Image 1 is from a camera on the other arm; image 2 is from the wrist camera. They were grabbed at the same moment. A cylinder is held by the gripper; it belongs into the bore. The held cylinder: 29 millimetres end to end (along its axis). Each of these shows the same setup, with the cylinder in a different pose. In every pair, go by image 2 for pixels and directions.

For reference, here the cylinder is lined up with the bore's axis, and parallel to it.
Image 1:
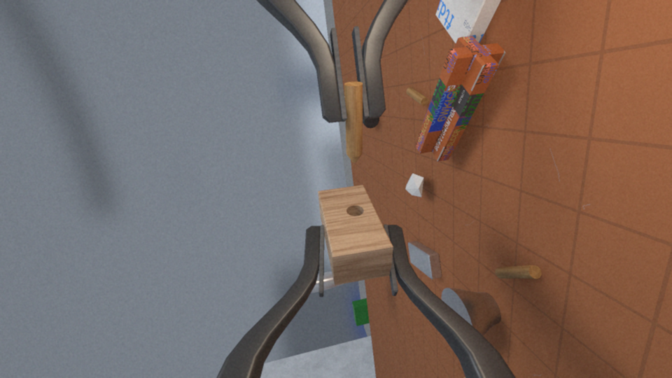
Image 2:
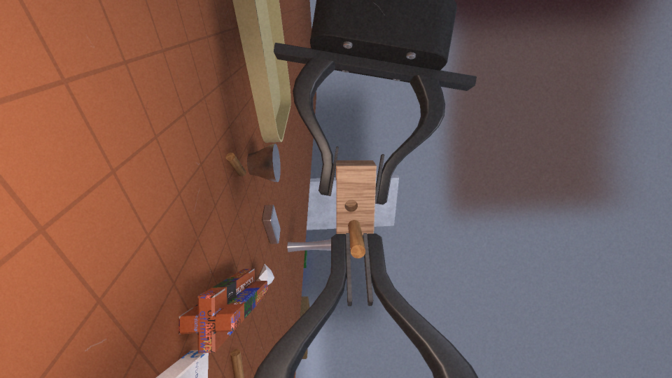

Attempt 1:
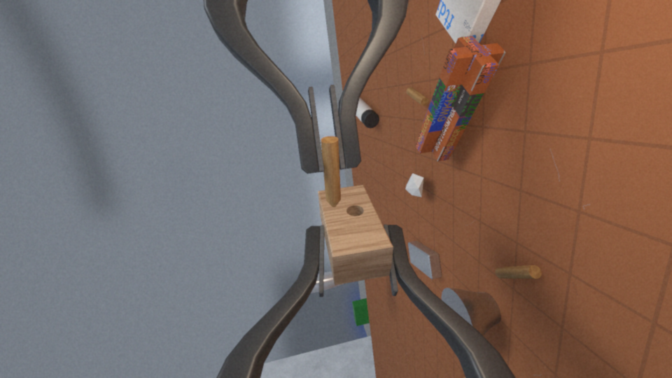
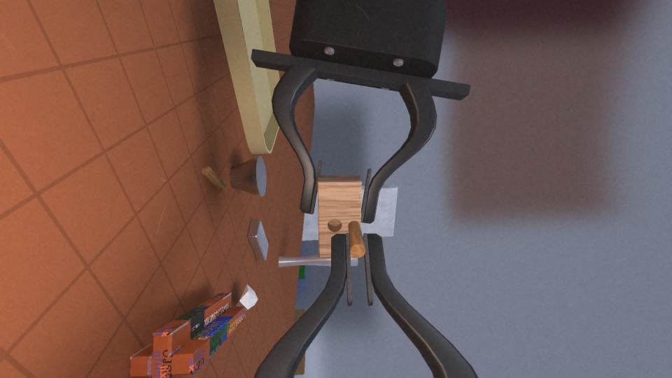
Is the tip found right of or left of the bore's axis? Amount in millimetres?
Right, 9.7 mm
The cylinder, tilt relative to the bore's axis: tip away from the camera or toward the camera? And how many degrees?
0°
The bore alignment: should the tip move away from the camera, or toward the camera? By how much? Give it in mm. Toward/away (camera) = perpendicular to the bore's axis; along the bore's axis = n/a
Away, 3.1 mm
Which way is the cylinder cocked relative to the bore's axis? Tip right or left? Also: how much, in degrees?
0°
